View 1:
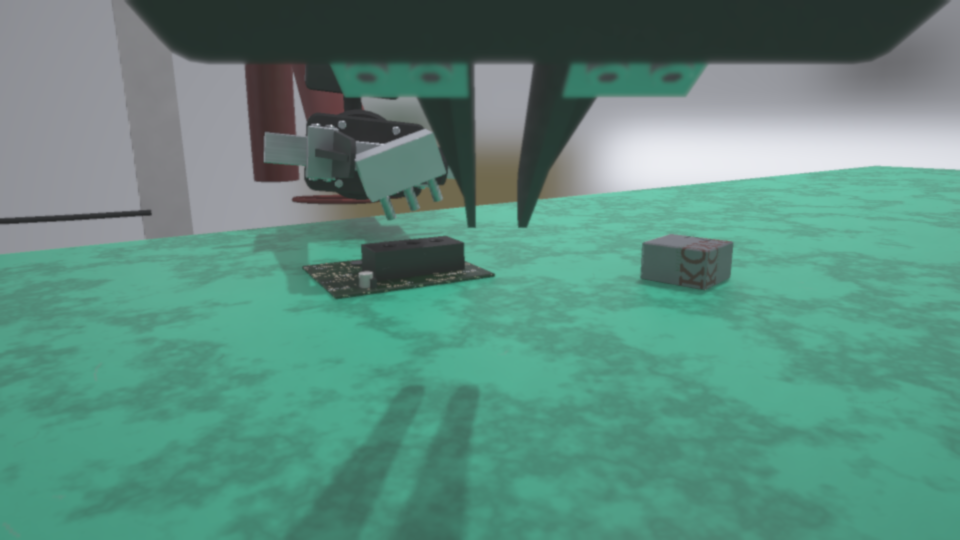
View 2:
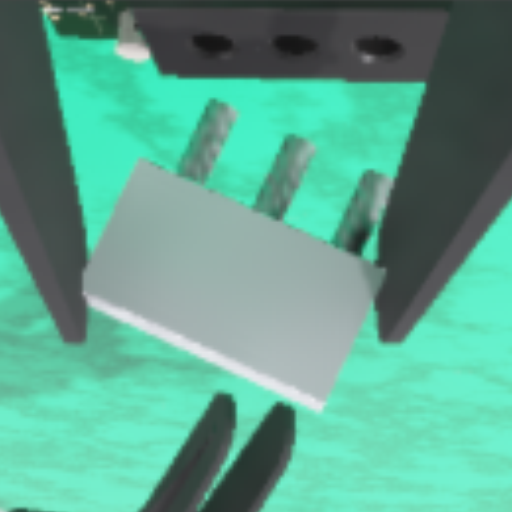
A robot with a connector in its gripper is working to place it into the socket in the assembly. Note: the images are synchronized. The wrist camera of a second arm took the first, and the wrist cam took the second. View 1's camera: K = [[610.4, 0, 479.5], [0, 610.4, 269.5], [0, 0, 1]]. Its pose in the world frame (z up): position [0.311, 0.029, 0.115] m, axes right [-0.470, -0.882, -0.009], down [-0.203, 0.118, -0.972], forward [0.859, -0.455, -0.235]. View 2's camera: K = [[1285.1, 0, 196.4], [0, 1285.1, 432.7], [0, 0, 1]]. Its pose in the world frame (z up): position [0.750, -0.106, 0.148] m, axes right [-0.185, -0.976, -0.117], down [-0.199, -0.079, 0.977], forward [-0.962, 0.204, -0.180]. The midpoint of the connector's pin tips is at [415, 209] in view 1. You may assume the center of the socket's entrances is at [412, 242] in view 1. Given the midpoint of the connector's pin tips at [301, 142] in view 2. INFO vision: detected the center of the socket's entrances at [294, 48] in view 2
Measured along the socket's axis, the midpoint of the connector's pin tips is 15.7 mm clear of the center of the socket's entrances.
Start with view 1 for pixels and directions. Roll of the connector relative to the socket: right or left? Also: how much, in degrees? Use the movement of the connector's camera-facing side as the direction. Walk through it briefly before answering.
Across its leading end, its midline runs from [387, 220] to [442, 198]
Matched to the socket, that would run from [389, 221] to [440, 197]
So it's rolled about 10° left
=> 10° left
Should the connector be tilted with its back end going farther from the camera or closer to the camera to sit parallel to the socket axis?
farther
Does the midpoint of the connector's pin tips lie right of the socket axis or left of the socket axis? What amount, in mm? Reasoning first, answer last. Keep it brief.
Leading end at [415, 209], socket at [412, 242]
Gap along the axis ≈ 15.7 mm
Pushed straight in, it lands at [416, 241]
Its miss has a component of 3.5 px right
Scale that way ≈ 2.09 px/mm
Offset = 3.5 / 2.09 = 1.7 mm
=> 1.7 mm right
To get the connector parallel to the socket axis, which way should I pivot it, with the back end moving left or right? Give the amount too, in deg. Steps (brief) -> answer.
Leading end at [415, 209]
30 mm back along its center line: [394, 150]
If it were straight, that would be at [413, 145]
The difference has a component of 19.0 px left
At about 2.18 px/mm, that's 19.0 / 2.18 = 8.7 mm
Its back end leans asin(8.7 / 30) = 17° that way, so its leading end points right
=> 17° right
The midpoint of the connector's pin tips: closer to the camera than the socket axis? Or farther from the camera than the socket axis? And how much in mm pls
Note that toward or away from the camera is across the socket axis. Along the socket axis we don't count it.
3.9 mm farther
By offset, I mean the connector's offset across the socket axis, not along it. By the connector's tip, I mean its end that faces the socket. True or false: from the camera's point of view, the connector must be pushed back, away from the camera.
False
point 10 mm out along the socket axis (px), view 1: [412, 222]
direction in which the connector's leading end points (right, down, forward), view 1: [0.28, 0.86, 0.43]
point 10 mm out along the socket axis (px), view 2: [287, 113]
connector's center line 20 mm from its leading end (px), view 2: [240, 270]
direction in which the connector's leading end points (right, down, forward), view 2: [0.43, -0.90, 0.04]
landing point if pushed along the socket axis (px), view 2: [312, 38]
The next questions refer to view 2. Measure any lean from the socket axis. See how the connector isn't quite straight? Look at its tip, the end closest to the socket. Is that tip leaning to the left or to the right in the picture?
Right
